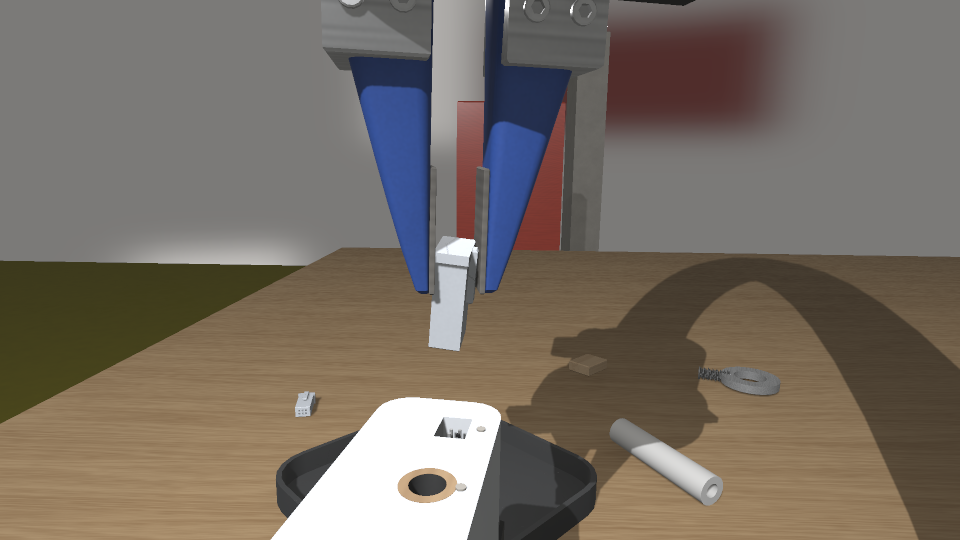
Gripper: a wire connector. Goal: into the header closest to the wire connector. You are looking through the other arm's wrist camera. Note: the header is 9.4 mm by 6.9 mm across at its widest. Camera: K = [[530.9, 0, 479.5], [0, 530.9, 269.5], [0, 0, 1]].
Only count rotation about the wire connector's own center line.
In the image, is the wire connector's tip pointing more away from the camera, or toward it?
away

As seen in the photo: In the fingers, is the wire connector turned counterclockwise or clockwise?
clockwise
